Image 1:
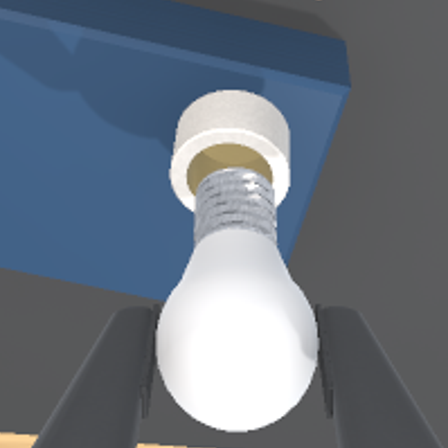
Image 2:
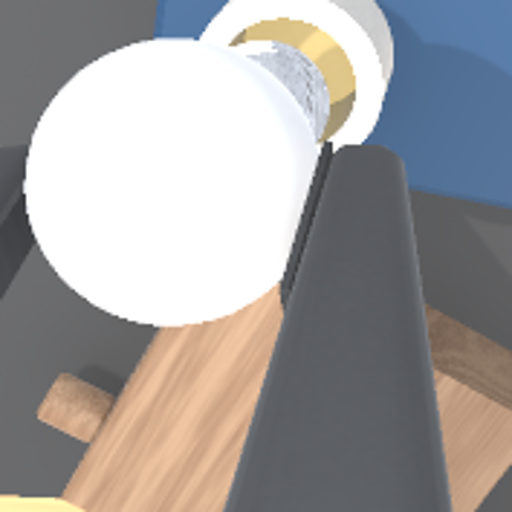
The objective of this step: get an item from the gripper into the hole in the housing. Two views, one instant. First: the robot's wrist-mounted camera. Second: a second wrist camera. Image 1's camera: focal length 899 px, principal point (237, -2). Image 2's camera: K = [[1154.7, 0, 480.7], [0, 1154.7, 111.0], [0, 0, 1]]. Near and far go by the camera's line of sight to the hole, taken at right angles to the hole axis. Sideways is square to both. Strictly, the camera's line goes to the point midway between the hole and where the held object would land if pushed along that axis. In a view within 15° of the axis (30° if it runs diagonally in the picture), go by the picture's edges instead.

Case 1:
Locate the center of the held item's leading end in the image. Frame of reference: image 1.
(234, 193)
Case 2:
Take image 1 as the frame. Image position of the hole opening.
(229, 178)
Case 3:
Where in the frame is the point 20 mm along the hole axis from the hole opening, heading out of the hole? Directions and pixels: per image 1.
(223, 259)
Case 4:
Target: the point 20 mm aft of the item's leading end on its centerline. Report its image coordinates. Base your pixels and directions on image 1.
(236, 289)
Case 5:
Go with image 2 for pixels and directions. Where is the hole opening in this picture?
(286, 85)
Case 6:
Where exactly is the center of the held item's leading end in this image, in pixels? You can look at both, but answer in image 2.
(269, 100)
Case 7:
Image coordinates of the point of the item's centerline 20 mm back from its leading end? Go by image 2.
(211, 151)
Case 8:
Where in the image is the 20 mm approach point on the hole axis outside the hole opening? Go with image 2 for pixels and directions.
(248, 153)
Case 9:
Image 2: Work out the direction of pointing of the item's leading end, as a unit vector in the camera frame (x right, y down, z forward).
[0.09, -0.24, 0.97]
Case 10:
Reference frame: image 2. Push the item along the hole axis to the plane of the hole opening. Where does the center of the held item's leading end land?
(277, 87)
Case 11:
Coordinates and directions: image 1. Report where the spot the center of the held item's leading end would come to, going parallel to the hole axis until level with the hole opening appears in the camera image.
(236, 177)
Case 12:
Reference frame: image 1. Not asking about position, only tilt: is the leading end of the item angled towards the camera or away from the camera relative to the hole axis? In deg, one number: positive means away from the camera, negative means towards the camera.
-6
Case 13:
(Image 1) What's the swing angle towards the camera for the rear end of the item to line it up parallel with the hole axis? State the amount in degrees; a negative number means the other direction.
6
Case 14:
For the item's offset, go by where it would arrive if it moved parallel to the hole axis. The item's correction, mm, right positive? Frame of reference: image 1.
-1.1 mm
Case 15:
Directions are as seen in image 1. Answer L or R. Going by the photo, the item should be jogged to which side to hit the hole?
L
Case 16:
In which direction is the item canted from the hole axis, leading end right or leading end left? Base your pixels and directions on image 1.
left
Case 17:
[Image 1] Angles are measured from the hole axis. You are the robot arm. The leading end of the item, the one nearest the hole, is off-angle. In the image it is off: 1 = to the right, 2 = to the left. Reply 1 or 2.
2
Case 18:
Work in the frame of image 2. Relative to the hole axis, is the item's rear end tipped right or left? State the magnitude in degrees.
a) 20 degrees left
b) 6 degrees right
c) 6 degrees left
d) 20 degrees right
c
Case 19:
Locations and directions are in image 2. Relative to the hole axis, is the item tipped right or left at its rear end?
left
